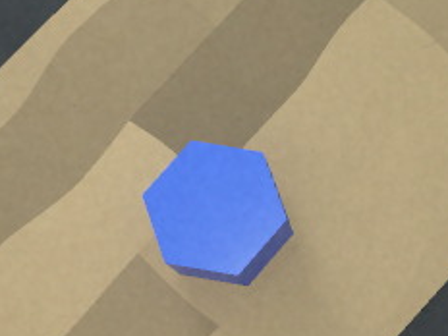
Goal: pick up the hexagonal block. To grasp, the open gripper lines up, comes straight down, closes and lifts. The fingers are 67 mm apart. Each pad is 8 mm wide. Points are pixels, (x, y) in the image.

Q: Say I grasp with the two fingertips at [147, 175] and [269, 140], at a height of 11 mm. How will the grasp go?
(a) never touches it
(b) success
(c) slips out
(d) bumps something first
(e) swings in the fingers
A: c
